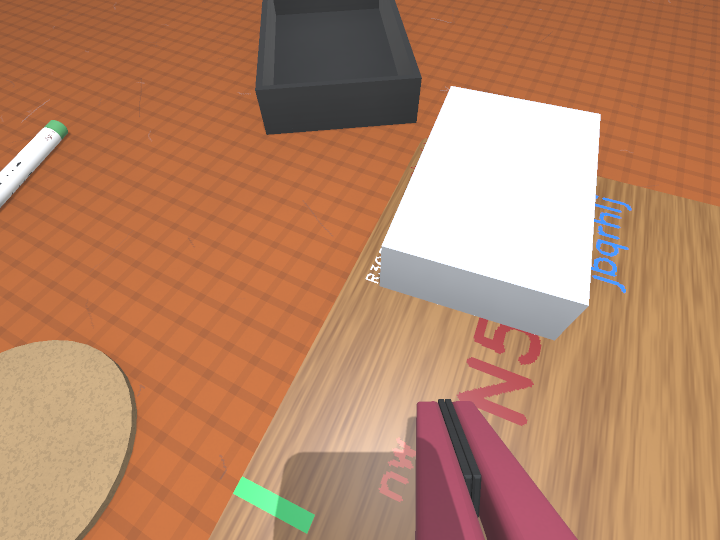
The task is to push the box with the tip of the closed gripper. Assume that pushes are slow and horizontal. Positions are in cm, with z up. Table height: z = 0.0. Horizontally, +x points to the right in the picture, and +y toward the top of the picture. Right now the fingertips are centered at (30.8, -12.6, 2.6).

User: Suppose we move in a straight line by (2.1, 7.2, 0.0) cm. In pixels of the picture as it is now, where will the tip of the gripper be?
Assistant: (472, 239)

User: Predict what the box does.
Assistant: It slides along with almost no turn.
